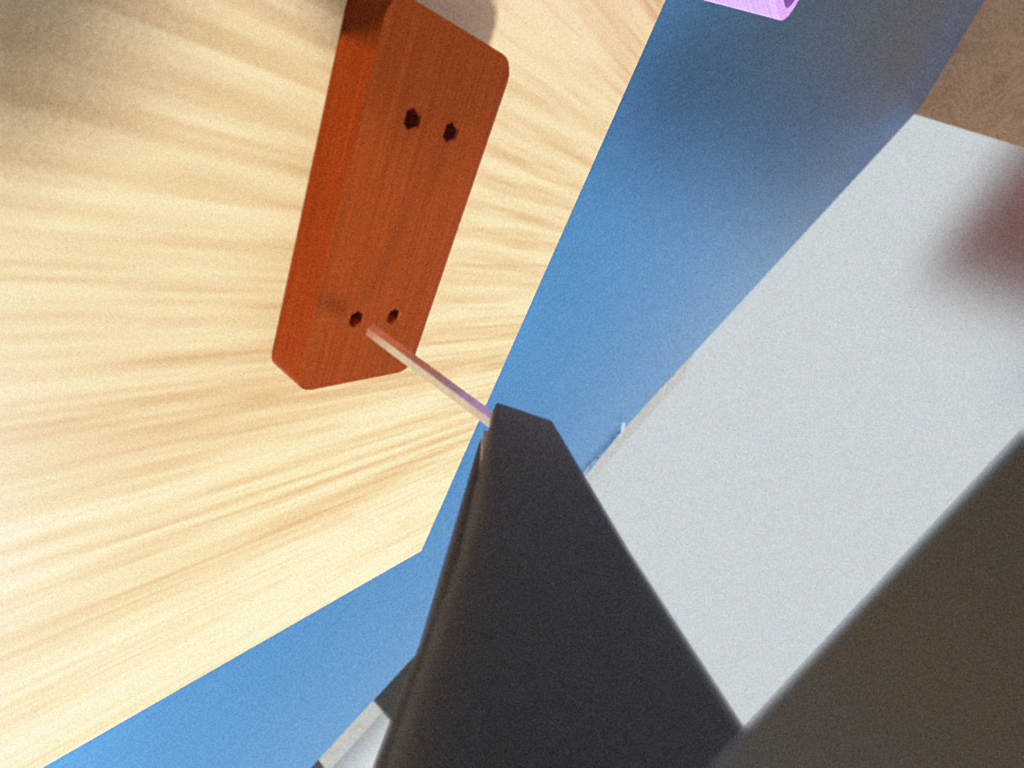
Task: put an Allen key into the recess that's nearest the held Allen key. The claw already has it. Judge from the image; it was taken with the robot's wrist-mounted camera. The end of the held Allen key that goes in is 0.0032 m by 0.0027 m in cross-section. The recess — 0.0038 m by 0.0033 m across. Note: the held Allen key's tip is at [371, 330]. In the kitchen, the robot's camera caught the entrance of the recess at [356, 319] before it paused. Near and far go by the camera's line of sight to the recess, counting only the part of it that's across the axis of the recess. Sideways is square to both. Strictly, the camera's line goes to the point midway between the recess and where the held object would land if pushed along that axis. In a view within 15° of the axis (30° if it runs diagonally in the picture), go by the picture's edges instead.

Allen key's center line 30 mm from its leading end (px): [475, 408]
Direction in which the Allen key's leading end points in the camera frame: [-0.75, -0.52, 0.40]
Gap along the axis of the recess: 4.9 mm
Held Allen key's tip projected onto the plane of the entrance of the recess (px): [356, 319]
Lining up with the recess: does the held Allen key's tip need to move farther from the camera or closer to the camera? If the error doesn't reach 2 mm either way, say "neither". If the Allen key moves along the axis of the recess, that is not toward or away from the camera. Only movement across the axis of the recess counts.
neither
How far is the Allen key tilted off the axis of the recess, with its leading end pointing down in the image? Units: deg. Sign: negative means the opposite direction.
0
